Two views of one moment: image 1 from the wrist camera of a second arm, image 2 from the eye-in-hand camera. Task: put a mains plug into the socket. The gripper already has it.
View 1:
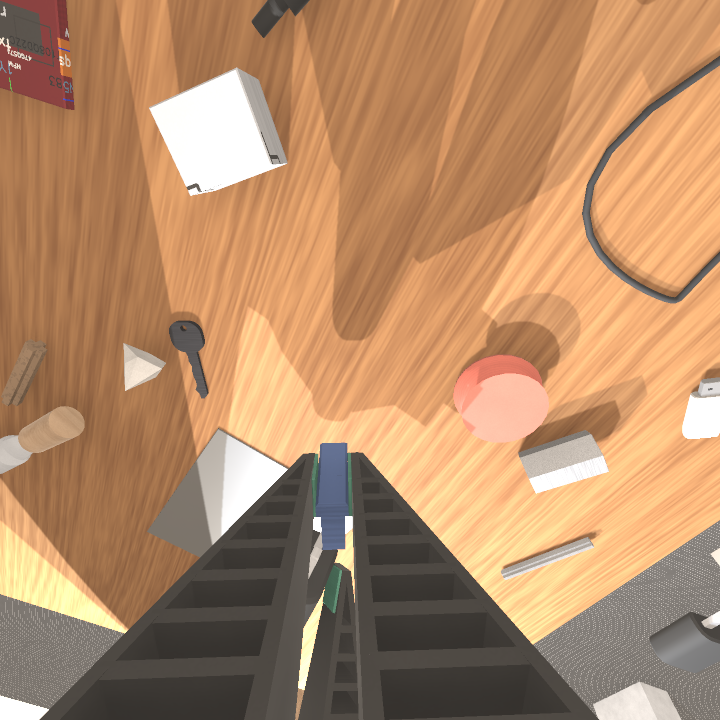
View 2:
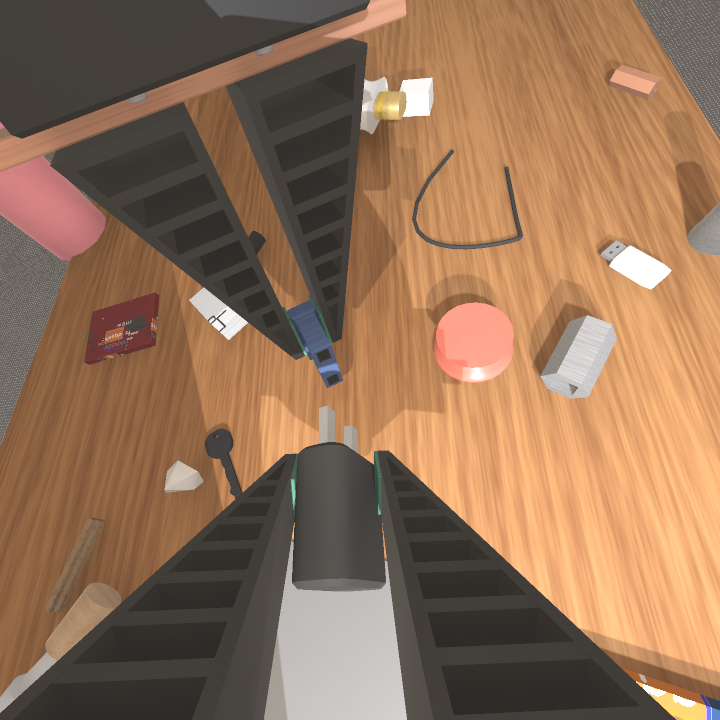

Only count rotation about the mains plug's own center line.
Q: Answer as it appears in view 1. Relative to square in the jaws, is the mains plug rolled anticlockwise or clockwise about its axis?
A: clockwise
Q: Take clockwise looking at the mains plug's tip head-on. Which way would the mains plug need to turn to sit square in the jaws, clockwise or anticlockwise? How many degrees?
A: anticlockwise, 26 deg
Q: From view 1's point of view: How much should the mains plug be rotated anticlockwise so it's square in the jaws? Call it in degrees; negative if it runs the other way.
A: 26
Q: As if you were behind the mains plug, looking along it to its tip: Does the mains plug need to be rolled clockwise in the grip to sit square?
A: yes
